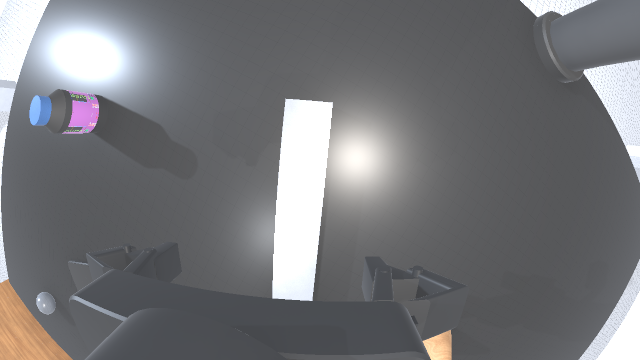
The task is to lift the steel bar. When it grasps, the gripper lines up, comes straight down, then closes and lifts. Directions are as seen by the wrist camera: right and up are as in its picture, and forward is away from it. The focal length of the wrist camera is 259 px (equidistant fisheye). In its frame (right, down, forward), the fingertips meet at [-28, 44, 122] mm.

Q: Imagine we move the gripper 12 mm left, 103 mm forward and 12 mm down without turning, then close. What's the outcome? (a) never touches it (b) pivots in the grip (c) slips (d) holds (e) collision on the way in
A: d

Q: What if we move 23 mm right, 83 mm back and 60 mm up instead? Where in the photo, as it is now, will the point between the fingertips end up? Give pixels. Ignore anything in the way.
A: [288, 82]

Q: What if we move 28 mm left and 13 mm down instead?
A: [216, 288]

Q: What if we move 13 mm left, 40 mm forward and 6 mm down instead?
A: [259, 256]

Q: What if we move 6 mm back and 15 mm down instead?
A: [263, 299]
